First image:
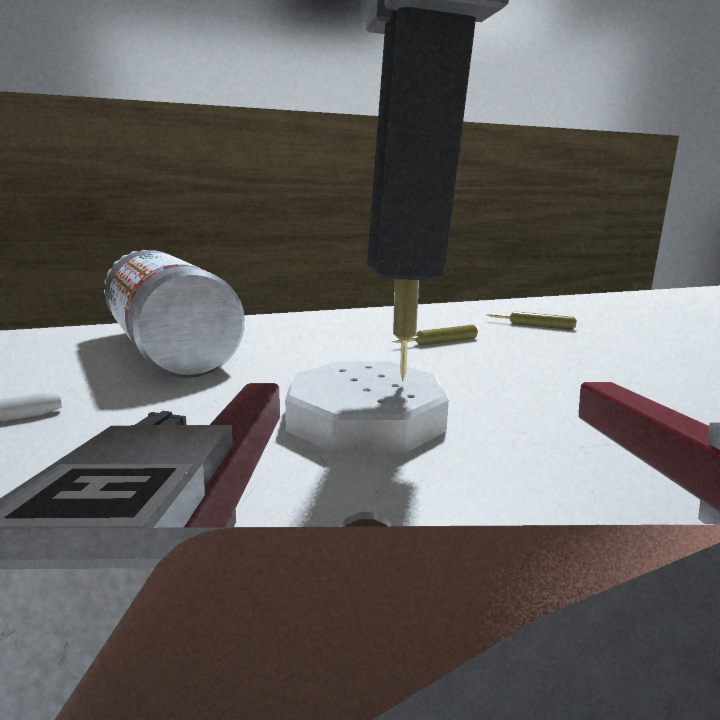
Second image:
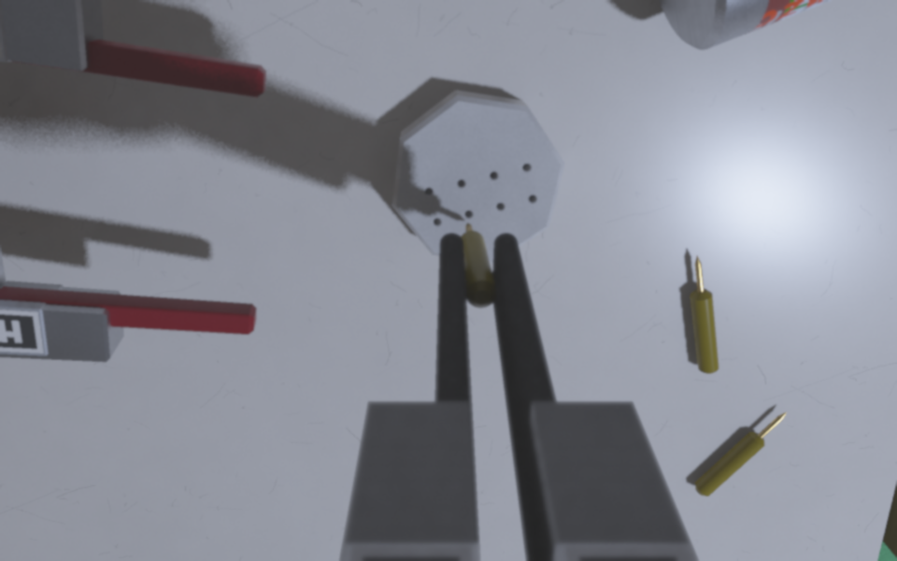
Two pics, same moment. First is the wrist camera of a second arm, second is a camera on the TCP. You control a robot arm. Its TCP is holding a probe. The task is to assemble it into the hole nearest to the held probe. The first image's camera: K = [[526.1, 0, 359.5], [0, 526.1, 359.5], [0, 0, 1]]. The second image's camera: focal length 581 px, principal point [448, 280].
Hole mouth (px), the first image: [395, 385]
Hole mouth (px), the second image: [468, 214]
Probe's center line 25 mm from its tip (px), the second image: [473, 250]
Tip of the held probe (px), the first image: [402, 381]

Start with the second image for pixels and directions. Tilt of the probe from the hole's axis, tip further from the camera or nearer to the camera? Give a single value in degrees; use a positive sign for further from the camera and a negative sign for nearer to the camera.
0
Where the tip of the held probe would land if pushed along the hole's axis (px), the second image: [467, 221]
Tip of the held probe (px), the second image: [467, 223]
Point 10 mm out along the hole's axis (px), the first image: [396, 360]
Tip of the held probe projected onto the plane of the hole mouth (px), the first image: [402, 385]
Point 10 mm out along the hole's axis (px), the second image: [470, 224]
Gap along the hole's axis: 1.6 mm

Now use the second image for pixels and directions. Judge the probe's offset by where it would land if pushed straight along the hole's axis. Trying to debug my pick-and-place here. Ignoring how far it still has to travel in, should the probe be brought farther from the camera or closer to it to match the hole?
Closer
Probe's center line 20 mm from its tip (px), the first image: [404, 329]
